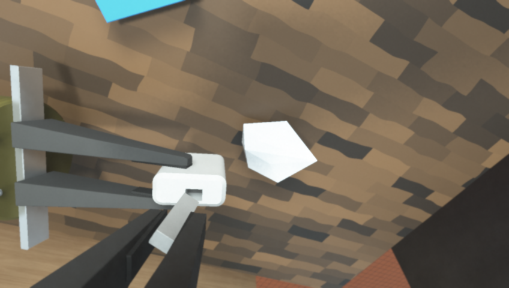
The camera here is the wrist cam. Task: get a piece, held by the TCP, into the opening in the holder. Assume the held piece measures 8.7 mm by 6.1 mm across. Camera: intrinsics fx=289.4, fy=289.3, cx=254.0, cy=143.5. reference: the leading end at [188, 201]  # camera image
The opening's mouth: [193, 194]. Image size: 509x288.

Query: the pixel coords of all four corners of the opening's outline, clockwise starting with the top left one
[185, 188], [202, 189], [202, 201], [184, 200]

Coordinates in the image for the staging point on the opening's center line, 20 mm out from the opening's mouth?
[190, 209]

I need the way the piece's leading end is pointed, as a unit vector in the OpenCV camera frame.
[0.02, -0.18, 0.98]

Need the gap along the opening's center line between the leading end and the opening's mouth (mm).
20

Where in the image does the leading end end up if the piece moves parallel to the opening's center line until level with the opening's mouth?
[192, 188]

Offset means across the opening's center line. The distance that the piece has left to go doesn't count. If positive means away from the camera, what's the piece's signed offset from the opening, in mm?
-4 mm

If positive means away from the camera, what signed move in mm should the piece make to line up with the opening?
+4 mm

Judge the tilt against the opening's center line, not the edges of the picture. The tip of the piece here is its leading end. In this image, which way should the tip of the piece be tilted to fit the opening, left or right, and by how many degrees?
Left, 8 degrees

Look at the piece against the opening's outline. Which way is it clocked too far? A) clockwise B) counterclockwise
A

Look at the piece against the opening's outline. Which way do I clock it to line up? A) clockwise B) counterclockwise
B

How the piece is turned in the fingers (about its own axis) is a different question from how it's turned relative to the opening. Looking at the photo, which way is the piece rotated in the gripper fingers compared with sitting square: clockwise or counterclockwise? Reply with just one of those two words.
clockwise
